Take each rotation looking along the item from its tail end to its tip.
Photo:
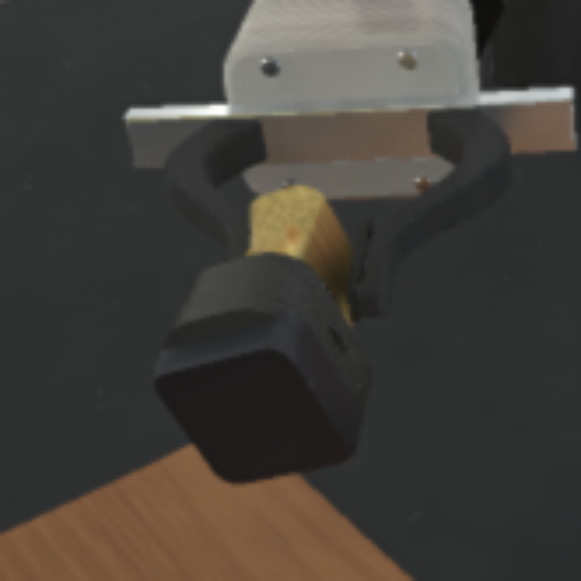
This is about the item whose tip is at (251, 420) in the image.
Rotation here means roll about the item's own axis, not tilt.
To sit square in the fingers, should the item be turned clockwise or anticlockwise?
anticlockwise
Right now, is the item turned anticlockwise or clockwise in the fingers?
clockwise
